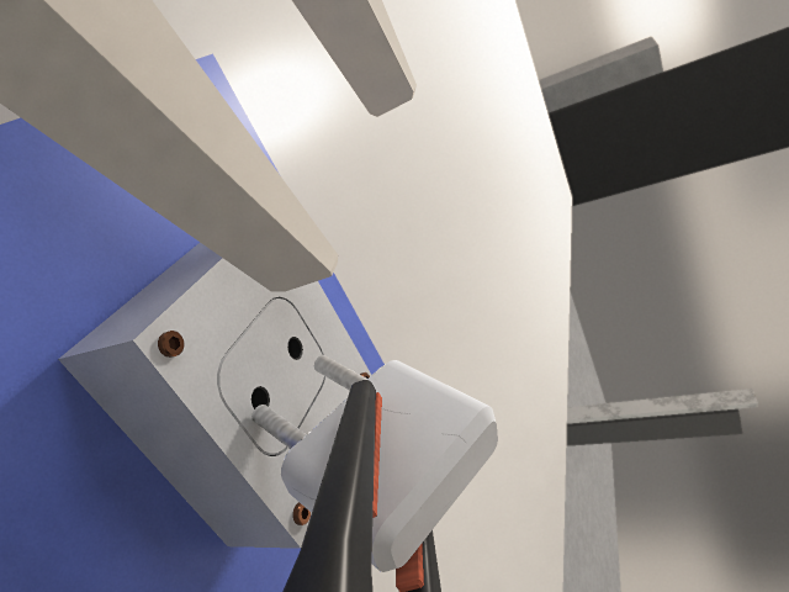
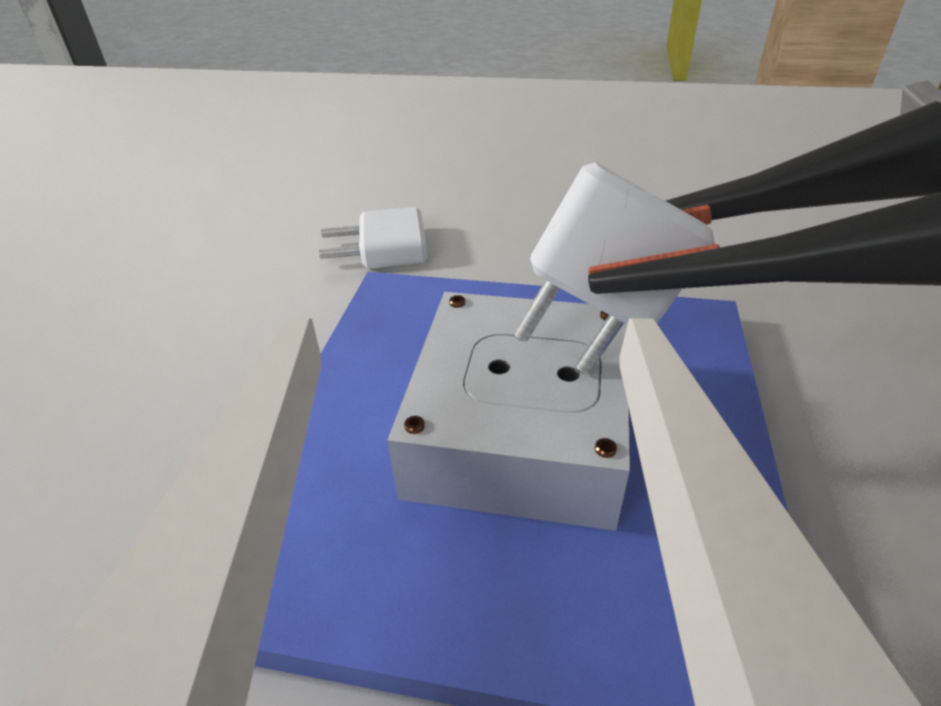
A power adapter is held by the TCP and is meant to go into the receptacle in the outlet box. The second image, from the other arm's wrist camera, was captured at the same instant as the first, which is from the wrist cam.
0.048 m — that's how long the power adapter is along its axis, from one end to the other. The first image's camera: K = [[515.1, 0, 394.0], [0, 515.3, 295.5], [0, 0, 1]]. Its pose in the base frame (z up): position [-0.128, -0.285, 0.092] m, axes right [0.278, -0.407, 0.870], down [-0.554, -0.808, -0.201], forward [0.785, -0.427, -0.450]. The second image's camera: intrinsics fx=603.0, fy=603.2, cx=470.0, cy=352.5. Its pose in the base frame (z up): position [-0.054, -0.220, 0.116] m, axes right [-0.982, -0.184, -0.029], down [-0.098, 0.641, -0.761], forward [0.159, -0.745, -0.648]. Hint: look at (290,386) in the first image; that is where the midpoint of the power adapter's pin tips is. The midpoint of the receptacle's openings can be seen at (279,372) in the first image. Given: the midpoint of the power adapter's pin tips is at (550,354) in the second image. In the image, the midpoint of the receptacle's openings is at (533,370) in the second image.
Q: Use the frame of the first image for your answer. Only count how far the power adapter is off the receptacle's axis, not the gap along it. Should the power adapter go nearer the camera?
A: No

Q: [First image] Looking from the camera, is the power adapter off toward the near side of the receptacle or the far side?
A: Near side
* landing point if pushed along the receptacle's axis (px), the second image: (549,368)

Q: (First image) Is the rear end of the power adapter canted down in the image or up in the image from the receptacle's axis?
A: down

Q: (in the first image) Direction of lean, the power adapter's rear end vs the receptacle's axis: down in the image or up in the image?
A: down
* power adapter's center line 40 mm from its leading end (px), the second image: (635,224)
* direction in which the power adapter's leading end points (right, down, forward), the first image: [-0.74, -0.29, 0.61]

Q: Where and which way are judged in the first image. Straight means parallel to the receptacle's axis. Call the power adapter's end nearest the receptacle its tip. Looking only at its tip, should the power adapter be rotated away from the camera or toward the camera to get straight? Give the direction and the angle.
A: Toward the camera, 12°

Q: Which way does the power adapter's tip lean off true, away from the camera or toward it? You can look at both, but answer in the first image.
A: Away
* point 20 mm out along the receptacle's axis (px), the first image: (345,360)
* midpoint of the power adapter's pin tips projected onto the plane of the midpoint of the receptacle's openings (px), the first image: (273,389)

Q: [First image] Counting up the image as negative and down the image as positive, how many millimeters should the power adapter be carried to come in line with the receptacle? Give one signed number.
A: -4 mm
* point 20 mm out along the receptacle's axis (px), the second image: (536,311)

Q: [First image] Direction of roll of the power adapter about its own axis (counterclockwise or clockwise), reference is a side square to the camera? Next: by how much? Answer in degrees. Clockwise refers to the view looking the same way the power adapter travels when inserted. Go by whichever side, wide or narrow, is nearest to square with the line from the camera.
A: clockwise, 24 deg
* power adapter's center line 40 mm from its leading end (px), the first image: (418,469)
